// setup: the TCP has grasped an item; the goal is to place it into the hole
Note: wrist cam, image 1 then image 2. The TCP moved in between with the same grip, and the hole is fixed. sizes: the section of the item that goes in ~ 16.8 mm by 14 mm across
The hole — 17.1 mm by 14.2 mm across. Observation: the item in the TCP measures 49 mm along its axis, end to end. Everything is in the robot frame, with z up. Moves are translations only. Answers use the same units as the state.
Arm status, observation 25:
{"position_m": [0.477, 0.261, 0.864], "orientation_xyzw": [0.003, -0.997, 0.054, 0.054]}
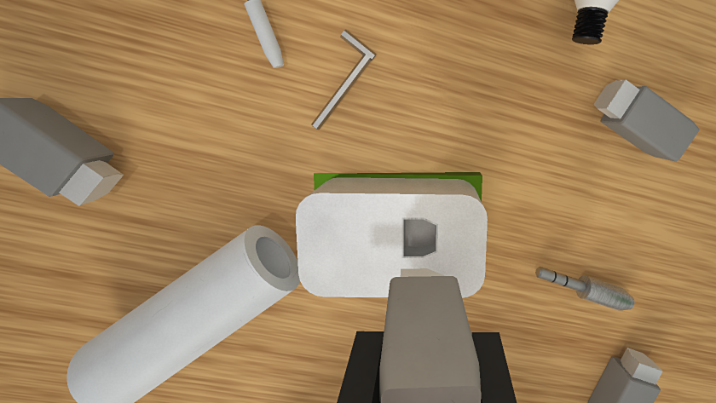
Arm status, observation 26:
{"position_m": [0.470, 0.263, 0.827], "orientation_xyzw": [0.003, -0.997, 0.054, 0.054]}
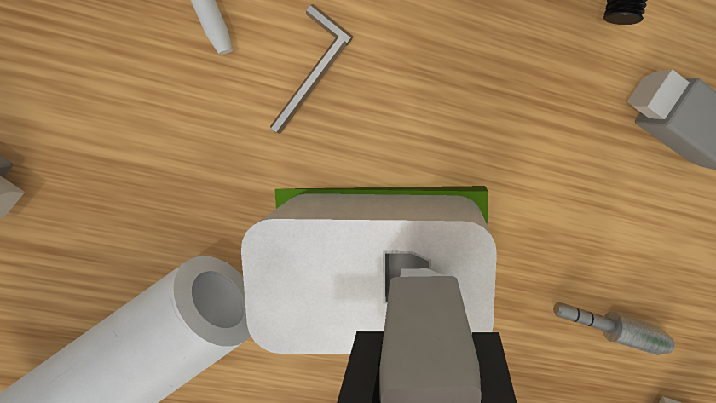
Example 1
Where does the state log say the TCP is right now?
[0.470, 0.263, 0.827]
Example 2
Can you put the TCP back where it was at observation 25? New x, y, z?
[0.477, 0.261, 0.864]
